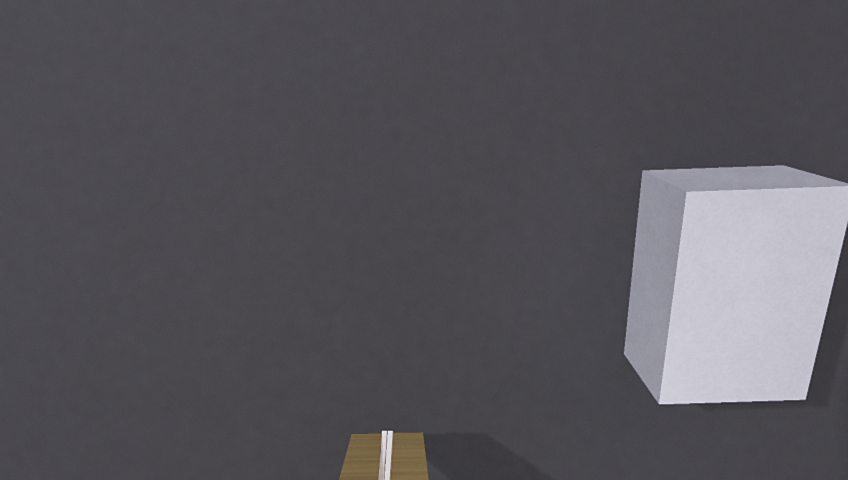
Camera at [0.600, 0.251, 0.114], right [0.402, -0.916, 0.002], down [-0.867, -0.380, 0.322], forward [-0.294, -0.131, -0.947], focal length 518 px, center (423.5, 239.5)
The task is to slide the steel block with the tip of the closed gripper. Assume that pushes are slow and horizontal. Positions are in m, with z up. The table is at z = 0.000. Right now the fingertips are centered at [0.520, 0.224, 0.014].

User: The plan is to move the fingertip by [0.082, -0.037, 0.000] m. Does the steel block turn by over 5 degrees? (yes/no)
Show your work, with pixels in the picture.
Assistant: The push goes from [388, 440] to [718, 192].
In the picture, it goes mostly right.
The center of mass is at [722, 282]. Projected to the push's height, it's at [731, 289].
The push's line passes above the center of mass.
Pushing right, above the center of mass, turns it clockwise.
Answer: yes
